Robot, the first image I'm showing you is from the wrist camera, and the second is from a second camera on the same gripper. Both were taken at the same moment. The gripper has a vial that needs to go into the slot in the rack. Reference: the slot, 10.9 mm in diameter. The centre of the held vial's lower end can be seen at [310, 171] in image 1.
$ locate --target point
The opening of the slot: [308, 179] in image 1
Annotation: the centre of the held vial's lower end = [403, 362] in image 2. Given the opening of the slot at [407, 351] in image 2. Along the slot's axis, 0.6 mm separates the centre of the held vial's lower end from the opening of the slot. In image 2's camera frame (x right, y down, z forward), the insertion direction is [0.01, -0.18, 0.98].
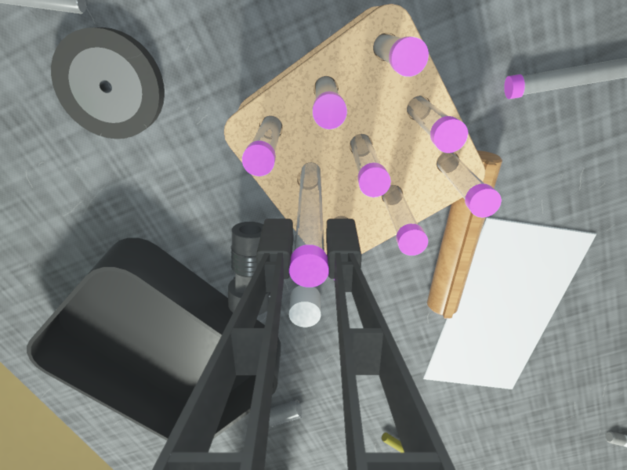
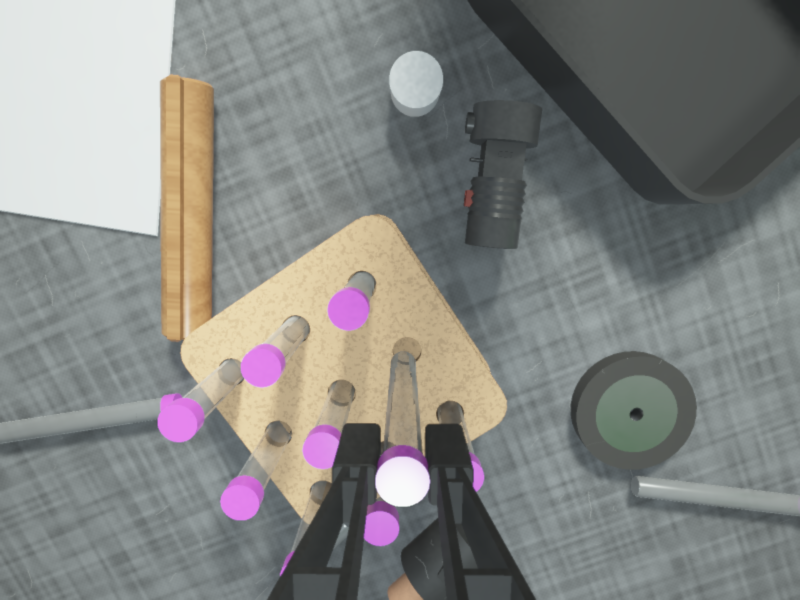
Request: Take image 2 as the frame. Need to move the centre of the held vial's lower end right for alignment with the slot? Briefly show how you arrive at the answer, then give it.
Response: Tip at [403, 362], slot at [407, 351]
Gap along the axis ≈ 0.6 mm
Pushed straight in, it lands at [403, 362]
Its miss has a component of 3.9 px left
Scale that way ≈ 2.65 px/mm
Offset = 3.9 / 2.65 = 1.5 mm
Answer: yes
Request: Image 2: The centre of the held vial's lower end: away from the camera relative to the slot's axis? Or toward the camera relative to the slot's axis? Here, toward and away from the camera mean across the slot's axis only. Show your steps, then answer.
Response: Image 2: tip at [403, 362], slot at [407, 351]
Image 1: tip at [310, 171], slot at [308, 179]
Let g be the gap along the axis, d the offset away from image 2's camera, and s the offset to the right in image 2
s ≈ -1.5 mm
In image 2 it looks 4.4 mm out along the axis: 0.26 g + 0.96 d + 0.01 s = 4.4
In image 1 it looks -4.0 mm out along the axis: 0.34 g - 0.94 d + 0.05 s = -4.0
Solving: g = 0.7 mm, d = 4.4 mm
Answer: away
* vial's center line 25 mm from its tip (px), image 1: [310, 190]
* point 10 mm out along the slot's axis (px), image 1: [307, 186]
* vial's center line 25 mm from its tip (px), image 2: [403, 384]
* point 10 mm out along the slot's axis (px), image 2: [407, 358]
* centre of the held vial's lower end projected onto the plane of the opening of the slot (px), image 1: [310, 170]
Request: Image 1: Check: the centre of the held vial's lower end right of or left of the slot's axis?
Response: right
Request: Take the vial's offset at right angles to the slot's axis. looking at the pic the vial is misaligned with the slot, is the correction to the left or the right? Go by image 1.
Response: to the left
